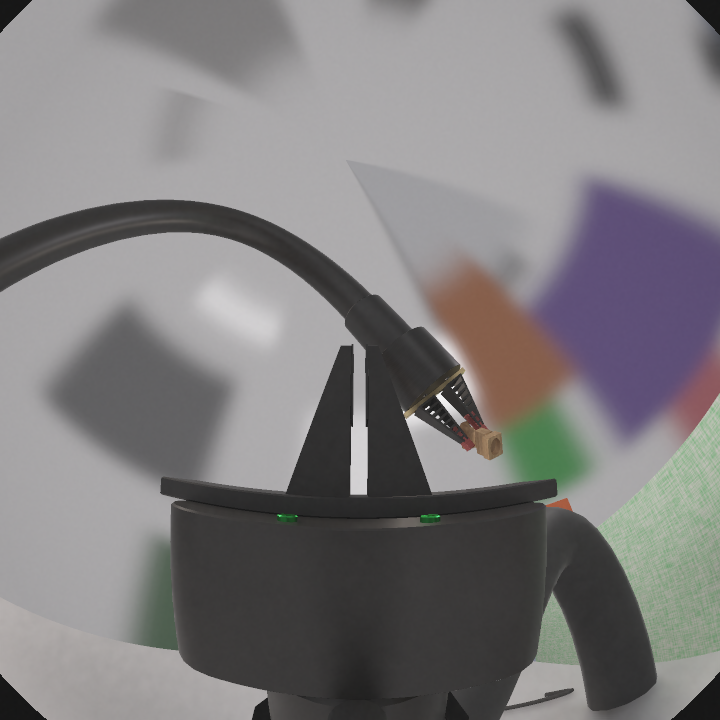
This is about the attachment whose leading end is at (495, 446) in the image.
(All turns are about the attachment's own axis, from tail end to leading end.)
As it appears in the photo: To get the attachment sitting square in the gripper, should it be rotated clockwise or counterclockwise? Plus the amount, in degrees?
Counterclockwise, 19°
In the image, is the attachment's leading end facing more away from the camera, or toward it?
Toward
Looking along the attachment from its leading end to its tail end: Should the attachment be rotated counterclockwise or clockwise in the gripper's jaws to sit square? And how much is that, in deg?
Counterclockwise, 19°
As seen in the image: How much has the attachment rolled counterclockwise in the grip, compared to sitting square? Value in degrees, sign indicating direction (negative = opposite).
-19
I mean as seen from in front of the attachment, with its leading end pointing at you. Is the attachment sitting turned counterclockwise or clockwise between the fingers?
Clockwise
